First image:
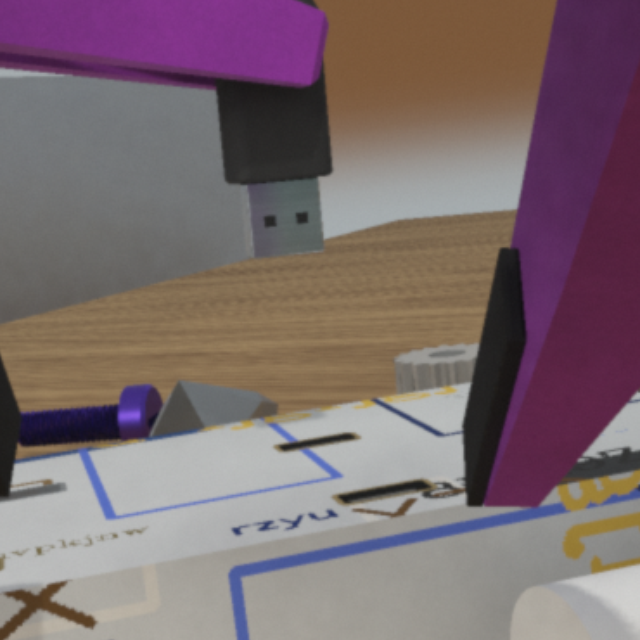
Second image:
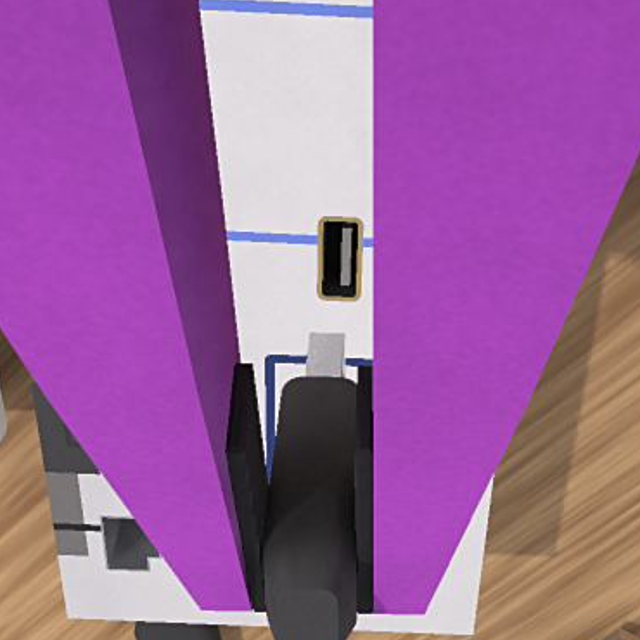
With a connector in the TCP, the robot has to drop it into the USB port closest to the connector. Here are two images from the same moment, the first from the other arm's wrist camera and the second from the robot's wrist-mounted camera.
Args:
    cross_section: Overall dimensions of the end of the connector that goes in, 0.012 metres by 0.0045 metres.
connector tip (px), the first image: (285, 254)
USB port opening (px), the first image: (317, 442)
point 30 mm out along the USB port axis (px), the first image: (295, 262)
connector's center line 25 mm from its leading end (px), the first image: (271, 97)
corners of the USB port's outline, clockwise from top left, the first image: (276, 445), (349, 433), (358, 438), (283, 451)
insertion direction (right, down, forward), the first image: [0.12, 0.98, 0.15]
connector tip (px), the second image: (328, 370)
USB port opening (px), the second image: (339, 259)
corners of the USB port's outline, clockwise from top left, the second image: (323, 220), (358, 222), (355, 297), (321, 295)
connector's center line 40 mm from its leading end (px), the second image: (309, 598)
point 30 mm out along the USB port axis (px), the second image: (330, 373)
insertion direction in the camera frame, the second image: [0.01, -0.62, 0.78]
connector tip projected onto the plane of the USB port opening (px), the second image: (338, 250)
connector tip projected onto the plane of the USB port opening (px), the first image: (308, 444)

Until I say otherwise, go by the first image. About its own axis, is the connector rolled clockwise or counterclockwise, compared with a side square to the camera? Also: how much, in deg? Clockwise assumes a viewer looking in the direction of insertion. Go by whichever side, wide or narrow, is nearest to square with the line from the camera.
counterclockwise, 15°

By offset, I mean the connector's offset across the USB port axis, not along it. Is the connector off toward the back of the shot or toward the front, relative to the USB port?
Toward the front

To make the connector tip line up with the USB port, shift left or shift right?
right

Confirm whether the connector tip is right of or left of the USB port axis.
left

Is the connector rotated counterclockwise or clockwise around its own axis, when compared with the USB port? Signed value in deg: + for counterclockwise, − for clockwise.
2

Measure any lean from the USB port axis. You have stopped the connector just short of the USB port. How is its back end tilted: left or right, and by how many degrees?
Right, 2°
